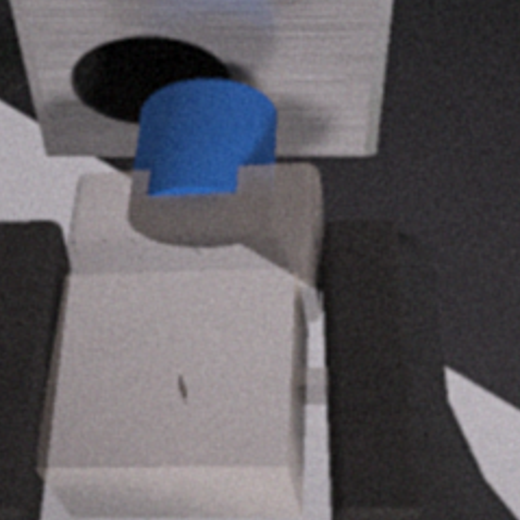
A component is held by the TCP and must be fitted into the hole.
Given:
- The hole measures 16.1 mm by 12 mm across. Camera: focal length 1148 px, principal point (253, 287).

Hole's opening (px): (151, 82)
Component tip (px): (209, 111)
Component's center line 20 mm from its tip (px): (193, 276)
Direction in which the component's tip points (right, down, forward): [0.05, -0.85, 0.53]
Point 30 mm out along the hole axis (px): (132, 319)
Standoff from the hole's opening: 4.3 mm
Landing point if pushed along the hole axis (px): (210, 81)
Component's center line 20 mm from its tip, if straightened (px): (203, 267)

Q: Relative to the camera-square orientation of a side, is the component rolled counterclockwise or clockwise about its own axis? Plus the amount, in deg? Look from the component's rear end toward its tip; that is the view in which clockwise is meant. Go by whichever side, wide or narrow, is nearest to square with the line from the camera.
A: 14° counterclockwise

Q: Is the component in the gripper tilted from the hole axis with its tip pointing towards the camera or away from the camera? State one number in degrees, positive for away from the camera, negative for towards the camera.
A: -4

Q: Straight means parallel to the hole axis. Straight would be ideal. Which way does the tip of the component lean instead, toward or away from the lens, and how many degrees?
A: Toward the lens, 4°

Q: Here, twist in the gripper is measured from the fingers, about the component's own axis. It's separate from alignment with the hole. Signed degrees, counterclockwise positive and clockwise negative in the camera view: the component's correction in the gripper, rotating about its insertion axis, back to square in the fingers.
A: -8°

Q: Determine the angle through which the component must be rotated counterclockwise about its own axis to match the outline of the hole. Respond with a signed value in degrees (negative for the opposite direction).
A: -7

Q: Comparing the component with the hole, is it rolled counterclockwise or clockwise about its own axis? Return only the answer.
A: Counterclockwise

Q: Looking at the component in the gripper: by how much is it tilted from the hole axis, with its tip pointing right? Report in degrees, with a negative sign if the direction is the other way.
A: 2

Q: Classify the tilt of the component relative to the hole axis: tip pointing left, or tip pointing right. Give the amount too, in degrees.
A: 2° right
